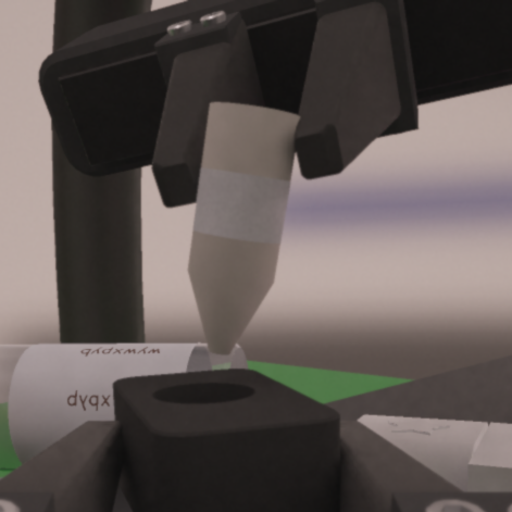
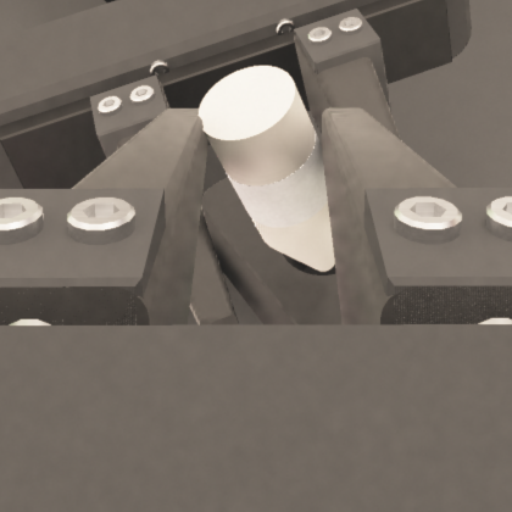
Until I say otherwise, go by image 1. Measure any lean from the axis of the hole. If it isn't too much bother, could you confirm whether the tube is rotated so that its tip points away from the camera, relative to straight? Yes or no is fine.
Yes

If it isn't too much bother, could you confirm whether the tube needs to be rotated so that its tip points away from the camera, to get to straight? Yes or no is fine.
No

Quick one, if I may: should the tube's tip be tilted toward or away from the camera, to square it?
Toward

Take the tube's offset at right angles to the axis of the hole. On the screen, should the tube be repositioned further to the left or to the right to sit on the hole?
It should be repositioned further to the left.

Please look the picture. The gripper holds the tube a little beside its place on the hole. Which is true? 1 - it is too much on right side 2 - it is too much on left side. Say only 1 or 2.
1

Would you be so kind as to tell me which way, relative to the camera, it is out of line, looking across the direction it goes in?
Away from the camera

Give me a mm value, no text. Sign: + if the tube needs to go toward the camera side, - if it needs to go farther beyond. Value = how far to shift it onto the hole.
9.4

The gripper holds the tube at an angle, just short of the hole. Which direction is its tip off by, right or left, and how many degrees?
Left, 10 degrees

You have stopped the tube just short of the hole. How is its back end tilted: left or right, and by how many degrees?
Right, 10°
